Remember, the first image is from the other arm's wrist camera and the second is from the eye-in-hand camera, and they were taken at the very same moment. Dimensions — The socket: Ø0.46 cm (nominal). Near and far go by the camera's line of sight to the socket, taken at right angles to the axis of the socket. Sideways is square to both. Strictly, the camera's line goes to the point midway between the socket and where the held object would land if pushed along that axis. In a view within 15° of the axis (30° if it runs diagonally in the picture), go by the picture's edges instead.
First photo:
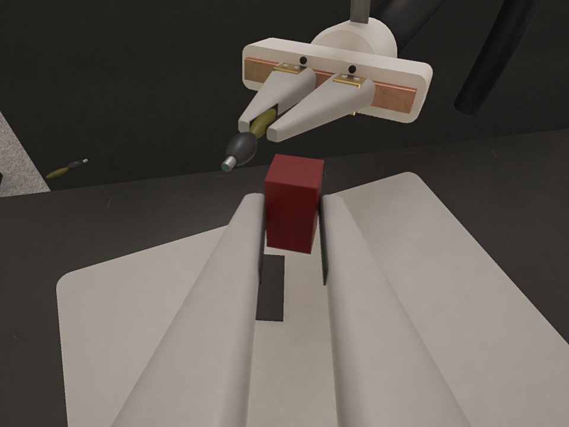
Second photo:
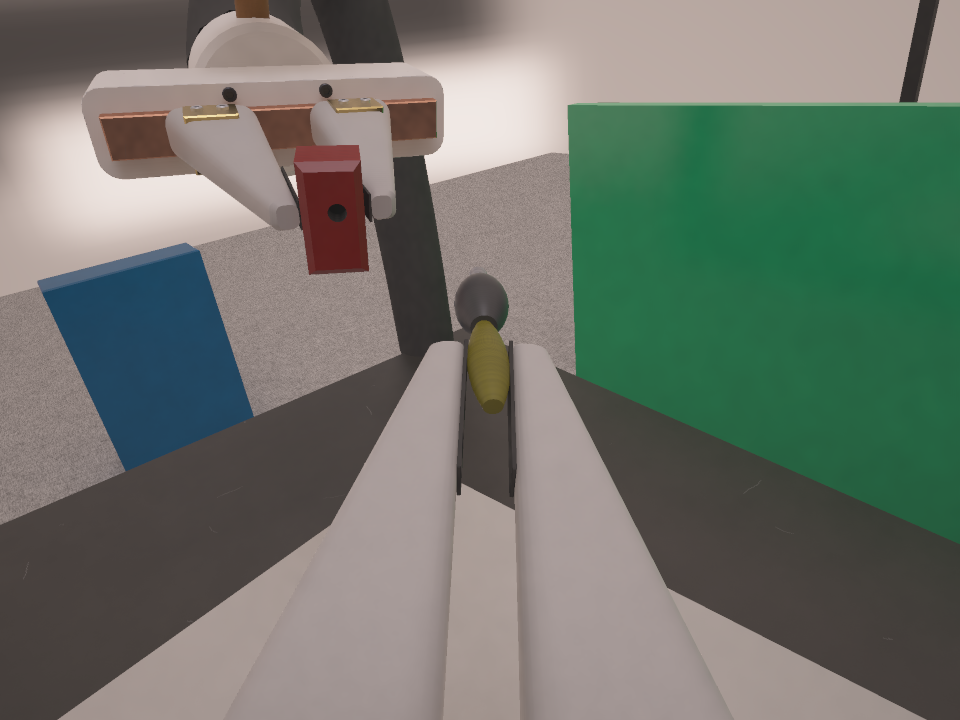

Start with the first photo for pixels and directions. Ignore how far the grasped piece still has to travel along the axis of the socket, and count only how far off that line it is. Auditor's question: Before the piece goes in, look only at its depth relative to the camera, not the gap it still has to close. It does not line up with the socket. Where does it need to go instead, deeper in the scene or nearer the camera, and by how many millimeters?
Nearer the camera, 21.5 mm
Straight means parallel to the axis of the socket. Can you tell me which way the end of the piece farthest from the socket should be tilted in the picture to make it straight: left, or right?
Left
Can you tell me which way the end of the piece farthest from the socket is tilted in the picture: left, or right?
Right
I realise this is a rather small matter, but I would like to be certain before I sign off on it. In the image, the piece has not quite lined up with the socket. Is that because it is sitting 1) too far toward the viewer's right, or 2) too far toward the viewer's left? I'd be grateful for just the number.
2
